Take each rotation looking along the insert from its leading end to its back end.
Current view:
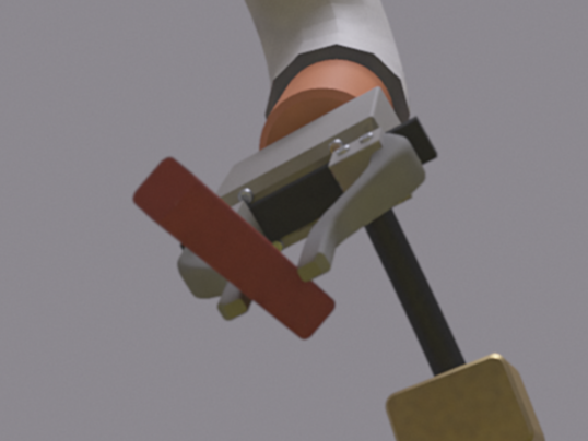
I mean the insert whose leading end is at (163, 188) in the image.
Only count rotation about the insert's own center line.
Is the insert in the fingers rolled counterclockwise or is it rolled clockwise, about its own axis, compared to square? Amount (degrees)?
28 deg counterclockwise
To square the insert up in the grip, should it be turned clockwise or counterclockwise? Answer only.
Clockwise
